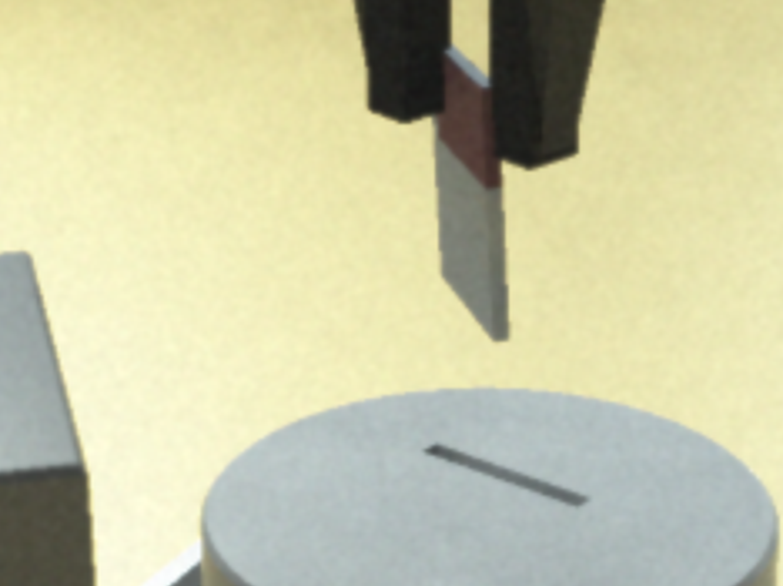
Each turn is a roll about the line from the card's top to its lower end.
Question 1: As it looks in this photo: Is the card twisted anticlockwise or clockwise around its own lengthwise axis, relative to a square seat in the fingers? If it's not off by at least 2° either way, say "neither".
Clockwise
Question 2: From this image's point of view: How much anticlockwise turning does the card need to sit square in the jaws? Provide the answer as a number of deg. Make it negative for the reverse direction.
27.0
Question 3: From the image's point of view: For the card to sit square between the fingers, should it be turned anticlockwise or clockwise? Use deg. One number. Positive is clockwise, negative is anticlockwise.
-27.0
